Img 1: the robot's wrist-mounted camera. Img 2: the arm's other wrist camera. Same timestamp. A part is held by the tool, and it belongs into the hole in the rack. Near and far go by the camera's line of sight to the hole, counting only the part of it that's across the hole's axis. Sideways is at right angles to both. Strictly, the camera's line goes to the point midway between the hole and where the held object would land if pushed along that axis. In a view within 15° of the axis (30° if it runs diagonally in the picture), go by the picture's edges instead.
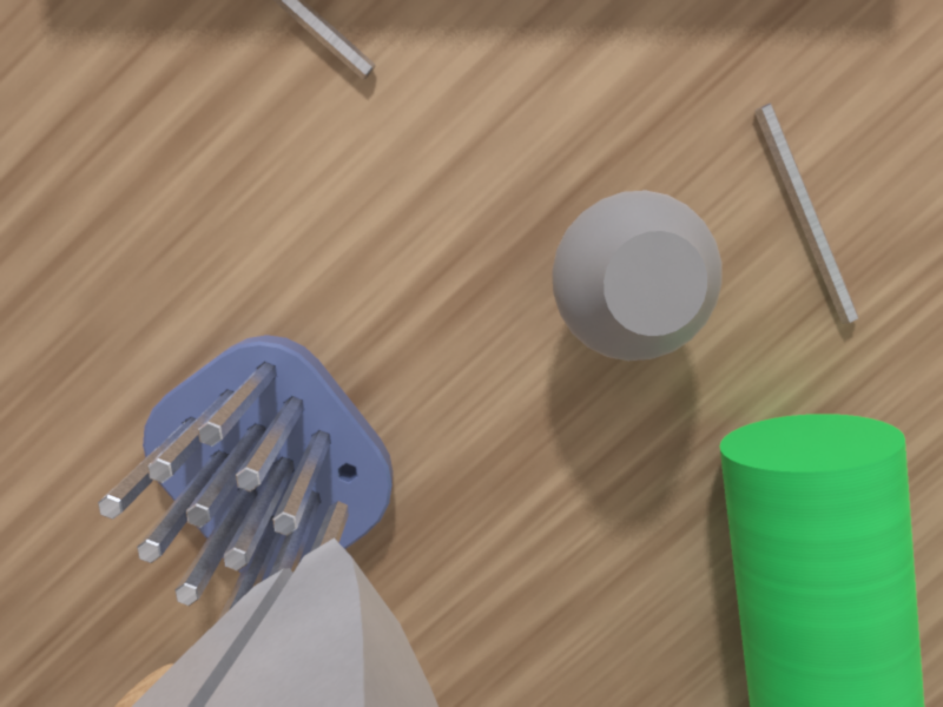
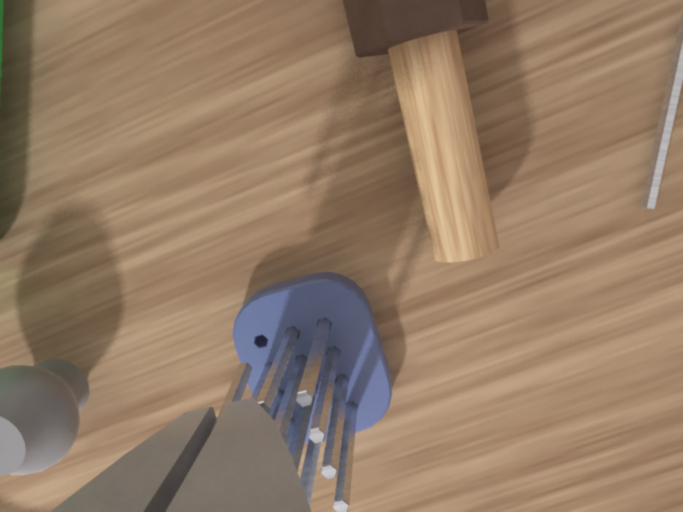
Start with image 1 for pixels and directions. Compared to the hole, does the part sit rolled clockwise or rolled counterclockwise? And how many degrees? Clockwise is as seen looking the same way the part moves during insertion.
3.4° clockwise

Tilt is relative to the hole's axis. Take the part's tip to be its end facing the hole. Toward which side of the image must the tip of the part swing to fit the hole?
Left

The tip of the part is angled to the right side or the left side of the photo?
It is angled to the right side.

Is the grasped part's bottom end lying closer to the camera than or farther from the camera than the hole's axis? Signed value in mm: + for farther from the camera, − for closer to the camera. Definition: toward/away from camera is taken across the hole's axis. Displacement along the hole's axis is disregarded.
0
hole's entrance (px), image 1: (347, 473)
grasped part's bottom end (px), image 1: (339, 510)
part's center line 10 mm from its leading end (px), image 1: (329, 536)
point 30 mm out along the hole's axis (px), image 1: (329, 537)
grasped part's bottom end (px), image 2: (245, 368)
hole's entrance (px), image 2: (261, 341)
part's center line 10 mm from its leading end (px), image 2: (237, 387)
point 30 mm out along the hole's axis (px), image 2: (232, 395)
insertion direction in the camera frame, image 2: [0.07, -0.23, 0.97]
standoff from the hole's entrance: 18 mm
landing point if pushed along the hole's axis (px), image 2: (260, 339)
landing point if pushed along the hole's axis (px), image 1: (348, 475)

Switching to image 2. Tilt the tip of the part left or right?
Right
